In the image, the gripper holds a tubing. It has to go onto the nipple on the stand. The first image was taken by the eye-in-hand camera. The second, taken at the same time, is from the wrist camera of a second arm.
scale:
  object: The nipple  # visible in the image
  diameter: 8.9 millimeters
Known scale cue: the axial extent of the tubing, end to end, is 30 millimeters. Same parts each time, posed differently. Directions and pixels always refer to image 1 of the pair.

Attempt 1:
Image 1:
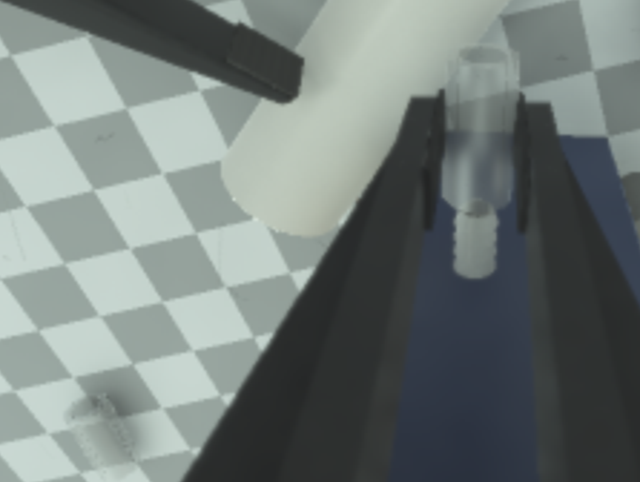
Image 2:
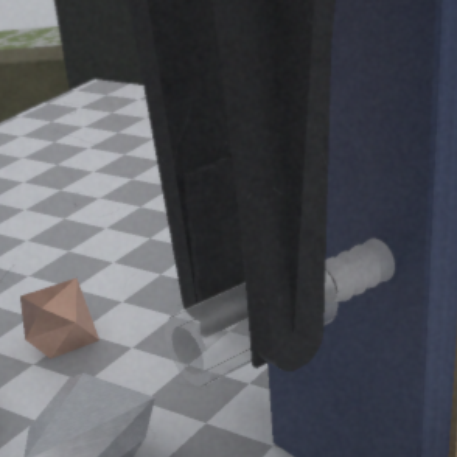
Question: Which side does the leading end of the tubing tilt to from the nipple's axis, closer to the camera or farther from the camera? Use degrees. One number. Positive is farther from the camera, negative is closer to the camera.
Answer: 0.0

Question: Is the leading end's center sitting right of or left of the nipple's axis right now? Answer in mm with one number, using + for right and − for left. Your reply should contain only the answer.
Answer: 0
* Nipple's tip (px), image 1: (476, 208)
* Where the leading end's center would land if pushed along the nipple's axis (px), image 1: (476, 208)

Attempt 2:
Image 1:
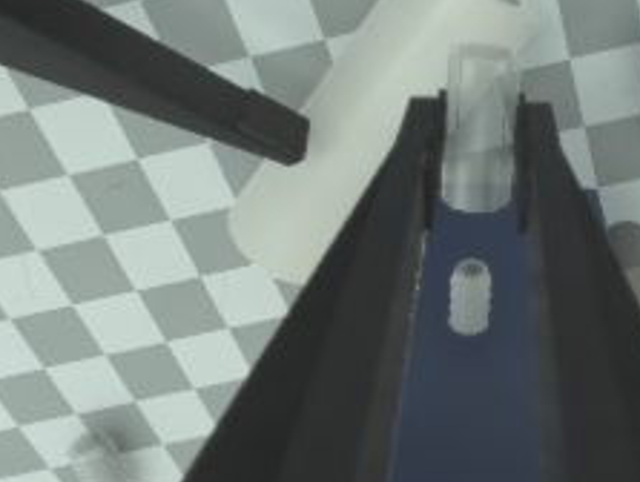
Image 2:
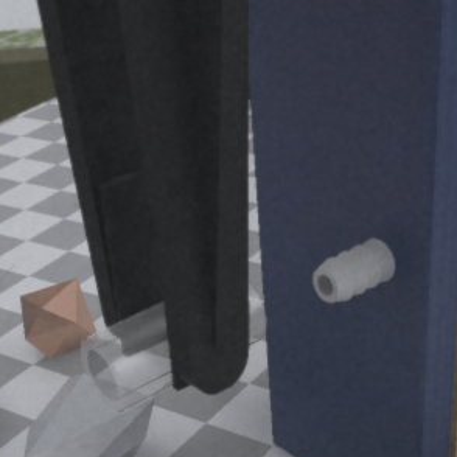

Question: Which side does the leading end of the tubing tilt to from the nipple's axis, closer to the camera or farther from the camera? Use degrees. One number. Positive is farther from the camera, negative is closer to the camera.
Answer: -1.9

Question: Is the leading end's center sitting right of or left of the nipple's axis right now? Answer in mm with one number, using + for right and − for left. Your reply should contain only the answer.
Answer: 0
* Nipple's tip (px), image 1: (471, 268)
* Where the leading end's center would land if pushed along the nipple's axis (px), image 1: (470, 278)

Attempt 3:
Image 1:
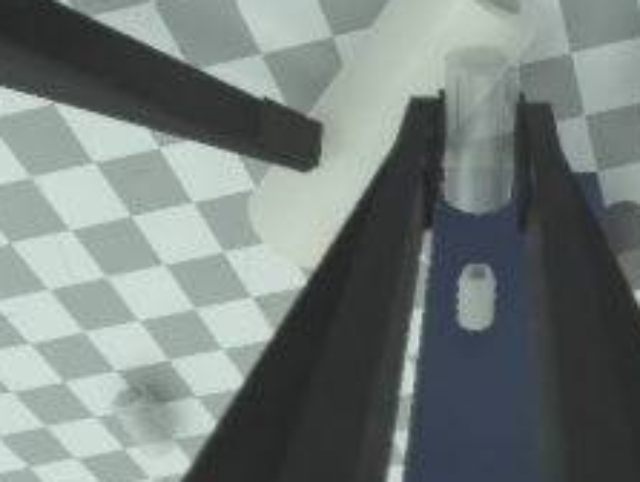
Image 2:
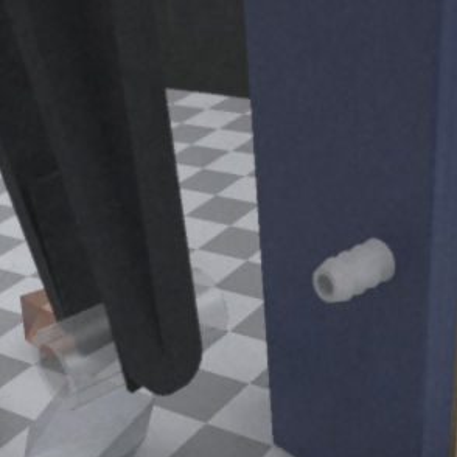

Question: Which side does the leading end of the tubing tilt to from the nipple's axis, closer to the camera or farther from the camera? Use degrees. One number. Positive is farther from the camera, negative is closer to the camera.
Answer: 0.0

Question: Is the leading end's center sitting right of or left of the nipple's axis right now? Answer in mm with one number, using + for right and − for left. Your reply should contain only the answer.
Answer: -1
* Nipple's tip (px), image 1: (477, 273)
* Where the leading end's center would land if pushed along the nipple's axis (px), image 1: (473, 297)
